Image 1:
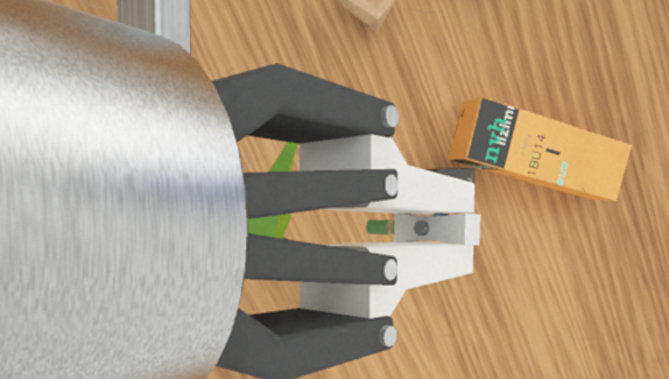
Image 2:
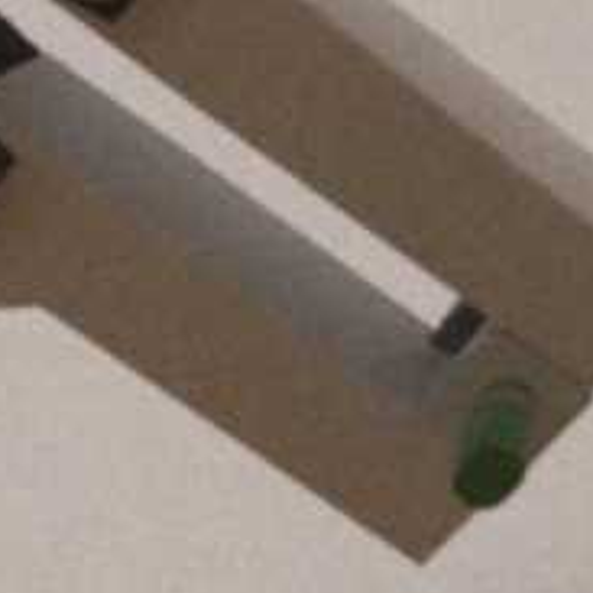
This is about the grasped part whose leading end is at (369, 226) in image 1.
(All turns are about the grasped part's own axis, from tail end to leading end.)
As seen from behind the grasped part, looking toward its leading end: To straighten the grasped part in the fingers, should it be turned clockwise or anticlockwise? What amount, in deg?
Anticlockwise, 1°
